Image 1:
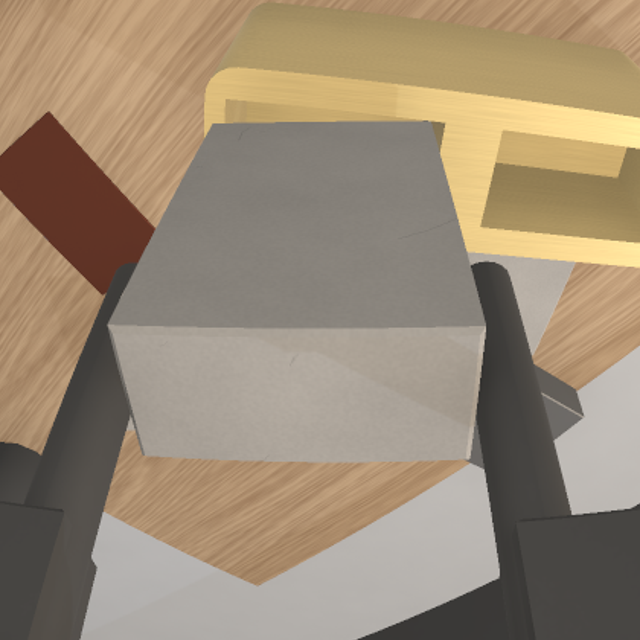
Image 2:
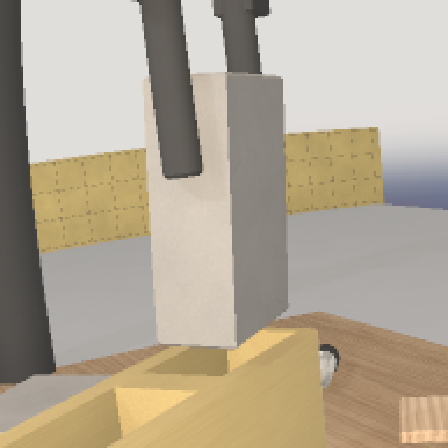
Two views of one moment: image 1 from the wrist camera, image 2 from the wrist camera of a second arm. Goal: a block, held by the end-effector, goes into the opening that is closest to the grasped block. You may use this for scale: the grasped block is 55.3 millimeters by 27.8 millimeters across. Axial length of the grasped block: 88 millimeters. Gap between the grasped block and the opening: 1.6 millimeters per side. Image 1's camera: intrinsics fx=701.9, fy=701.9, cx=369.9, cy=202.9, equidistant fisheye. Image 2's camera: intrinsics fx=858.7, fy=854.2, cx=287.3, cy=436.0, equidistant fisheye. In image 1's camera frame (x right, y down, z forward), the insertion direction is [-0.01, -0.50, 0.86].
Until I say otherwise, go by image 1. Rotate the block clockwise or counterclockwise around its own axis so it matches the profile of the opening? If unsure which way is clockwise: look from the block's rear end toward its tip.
clockwise
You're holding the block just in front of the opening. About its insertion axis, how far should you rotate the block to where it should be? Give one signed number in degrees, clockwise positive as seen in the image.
+7°
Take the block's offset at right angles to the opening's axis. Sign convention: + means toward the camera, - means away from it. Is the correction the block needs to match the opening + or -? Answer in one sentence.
The correction is -.
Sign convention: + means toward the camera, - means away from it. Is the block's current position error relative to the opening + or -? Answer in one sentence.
The error is +.
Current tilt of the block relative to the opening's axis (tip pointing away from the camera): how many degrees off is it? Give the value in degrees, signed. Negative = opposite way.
4
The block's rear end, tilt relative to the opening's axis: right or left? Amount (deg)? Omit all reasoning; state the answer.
0°
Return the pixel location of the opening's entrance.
[329, 162]
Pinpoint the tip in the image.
[322, 170]
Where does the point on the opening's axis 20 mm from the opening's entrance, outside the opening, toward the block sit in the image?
[326, 199]
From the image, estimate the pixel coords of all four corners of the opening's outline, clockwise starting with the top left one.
[225, 98], [445, 122], [426, 221], [222, 200]
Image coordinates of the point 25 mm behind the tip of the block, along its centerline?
[317, 215]
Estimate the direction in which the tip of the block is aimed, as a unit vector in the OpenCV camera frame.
[-0.02, -0.44, 0.90]
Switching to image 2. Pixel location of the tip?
[227, 326]
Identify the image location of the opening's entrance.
[223, 350]
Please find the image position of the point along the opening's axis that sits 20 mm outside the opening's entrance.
[217, 295]
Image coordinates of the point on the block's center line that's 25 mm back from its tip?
[224, 257]
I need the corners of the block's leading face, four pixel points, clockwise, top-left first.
[161, 345], [221, 307], [285, 311], [234, 349]
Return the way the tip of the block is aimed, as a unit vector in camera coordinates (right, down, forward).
[0.02, 0.93, 0.38]
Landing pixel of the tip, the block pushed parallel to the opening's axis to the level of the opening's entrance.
[229, 349]
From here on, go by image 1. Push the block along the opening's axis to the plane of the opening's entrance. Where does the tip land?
[324, 156]
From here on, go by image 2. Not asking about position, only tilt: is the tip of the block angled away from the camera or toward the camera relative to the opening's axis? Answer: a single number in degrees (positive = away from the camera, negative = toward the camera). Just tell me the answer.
2
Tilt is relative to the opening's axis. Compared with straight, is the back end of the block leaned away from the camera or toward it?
Toward the camera
